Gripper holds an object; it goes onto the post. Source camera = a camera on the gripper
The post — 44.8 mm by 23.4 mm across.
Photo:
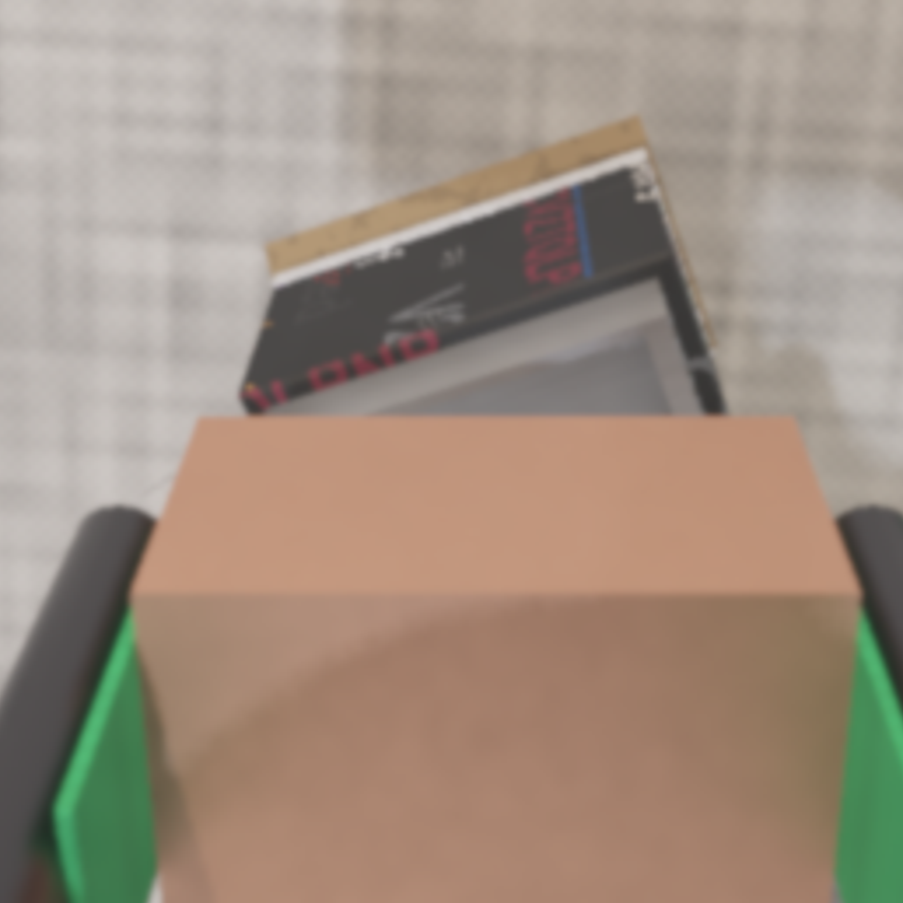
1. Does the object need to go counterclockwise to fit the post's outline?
Yes

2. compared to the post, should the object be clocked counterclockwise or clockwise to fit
counterclockwise

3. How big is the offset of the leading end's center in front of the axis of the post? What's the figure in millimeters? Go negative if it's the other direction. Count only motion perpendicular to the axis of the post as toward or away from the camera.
6.5

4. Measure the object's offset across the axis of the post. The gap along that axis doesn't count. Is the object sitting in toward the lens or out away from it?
in

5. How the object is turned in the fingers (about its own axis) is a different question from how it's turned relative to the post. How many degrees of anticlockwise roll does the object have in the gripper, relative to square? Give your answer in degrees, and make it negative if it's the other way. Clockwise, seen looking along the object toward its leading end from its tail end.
0.0

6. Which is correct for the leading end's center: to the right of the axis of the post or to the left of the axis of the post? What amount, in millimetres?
right, 0.1 mm
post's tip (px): [495, 481]
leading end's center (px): [495, 563]
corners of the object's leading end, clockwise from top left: [198, 415], [793, 415], [771, 701], [220, 701]
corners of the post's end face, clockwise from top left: [252, 452], [666, 315], [733, 510], [337, 634]
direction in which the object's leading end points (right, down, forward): [0.00, -0.40, 0.92]
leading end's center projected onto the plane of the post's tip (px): [495, 425]
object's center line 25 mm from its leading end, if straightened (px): [495, 734]
